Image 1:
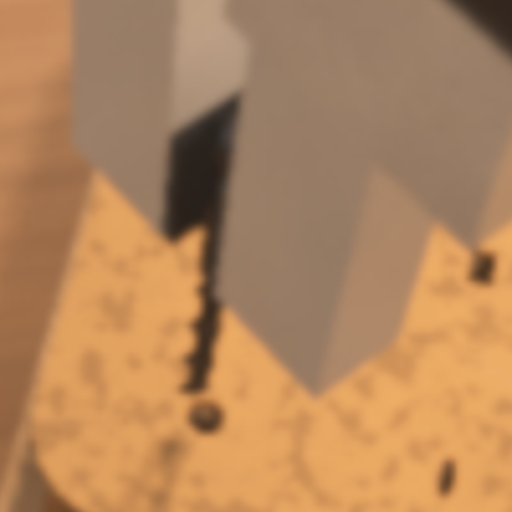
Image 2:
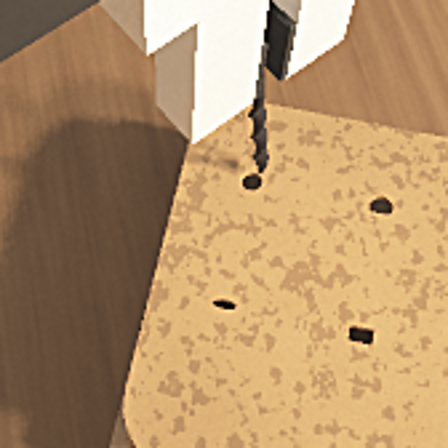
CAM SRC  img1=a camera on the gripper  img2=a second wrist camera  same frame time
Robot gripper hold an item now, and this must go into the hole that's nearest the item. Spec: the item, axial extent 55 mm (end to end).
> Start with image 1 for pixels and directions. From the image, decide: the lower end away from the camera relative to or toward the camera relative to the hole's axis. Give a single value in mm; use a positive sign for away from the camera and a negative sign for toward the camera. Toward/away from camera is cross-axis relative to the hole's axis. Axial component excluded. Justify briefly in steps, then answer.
Image 1: lower end at [192, 388], hole at [205, 418]
Image 2: lower end at [260, 166], hole at [251, 180]
Let g be the gap along the axis, d the offset away from image 1's camera, and s the offset to the right in image 1
s ≈ -2.1 mm
In image 1 it looks 2.6 mm out along the axis: 0.41 g + 0.91 d + 0.01 s = 2.6
In image 2 it looks 3.0 mm out along the axis: 0.39 g - 0.14 d - 0.91 s = 3.0
Solving: g = 3.3 mm, d = 1.4 mm
=> 1.4
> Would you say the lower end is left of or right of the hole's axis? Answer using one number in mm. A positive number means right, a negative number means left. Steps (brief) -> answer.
Lower end at [192, 388], hole at [205, 418]
Gap along the axis ≈ 3.4 mm
Pushed straight in, it lands at [189, 402]
Its miss has a component of 19.4 px left
Scale that way ≈ 9.45 px/mm
Offset = 19.4 / 9.45 = 2.1 mm
=> -2.1
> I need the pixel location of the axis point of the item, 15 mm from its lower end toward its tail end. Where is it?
[203, 333]
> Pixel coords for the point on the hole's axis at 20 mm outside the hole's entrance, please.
[227, 335]
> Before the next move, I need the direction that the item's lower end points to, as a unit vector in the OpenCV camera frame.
[0.00, 0.40, 0.91]
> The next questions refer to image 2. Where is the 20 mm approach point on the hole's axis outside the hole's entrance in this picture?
[254, 137]
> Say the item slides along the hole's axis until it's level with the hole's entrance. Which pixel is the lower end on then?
[260, 173]
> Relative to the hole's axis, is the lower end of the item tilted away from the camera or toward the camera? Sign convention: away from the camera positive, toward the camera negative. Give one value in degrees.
-1
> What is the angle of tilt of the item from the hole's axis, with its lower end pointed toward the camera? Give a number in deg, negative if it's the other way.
1
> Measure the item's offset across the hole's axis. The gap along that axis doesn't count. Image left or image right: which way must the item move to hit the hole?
Image left
